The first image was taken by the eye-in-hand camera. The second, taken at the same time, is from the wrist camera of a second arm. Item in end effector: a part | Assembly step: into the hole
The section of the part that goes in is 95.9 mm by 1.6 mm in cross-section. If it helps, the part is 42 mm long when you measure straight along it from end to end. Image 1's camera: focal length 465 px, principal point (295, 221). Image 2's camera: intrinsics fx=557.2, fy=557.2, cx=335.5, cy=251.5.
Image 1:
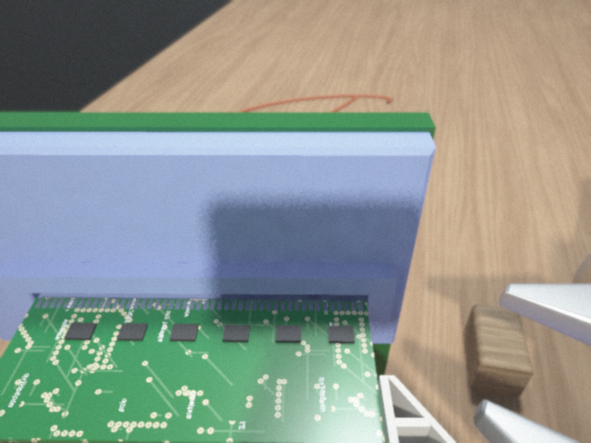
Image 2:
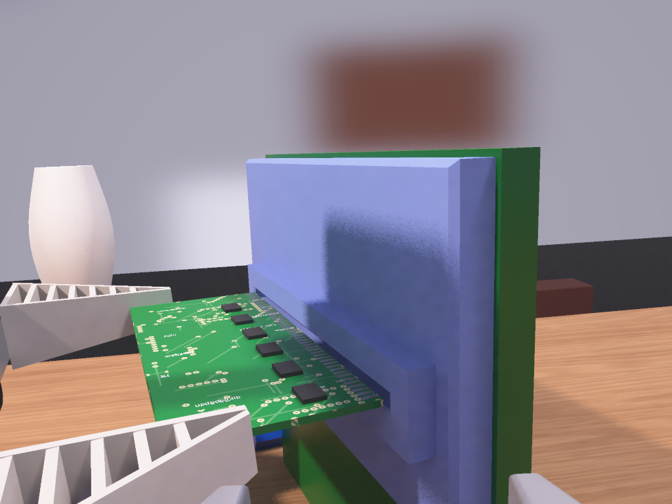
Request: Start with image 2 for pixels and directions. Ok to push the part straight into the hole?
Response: Yes. It's lined up and straight, so push it straight in.
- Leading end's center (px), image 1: (200, 300)
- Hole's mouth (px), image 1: (199, 299)
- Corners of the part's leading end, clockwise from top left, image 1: (45, 297), (357, 300), (357, 304), (46, 300)
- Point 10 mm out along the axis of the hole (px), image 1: (193, 327)
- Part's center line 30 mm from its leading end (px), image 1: (178, 395)
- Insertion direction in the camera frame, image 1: [0.01, -0.63, 0.77]
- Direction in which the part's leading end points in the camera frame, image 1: [0.02, -0.63, 0.78]
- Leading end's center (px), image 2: (301, 332)
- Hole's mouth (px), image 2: (302, 332)
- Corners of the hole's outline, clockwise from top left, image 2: (254, 288), (387, 393), (387, 410), (255, 298)
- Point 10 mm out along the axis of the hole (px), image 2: (267, 338)
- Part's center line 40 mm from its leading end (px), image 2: (147, 357)
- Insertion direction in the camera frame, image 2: [0.92, -0.11, 0.39]
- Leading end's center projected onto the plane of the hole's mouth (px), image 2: (302, 332)
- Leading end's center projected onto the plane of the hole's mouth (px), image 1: (201, 299)

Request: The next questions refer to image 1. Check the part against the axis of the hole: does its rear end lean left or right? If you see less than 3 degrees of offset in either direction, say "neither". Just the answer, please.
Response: neither

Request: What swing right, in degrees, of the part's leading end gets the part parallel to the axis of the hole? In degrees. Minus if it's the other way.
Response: -1
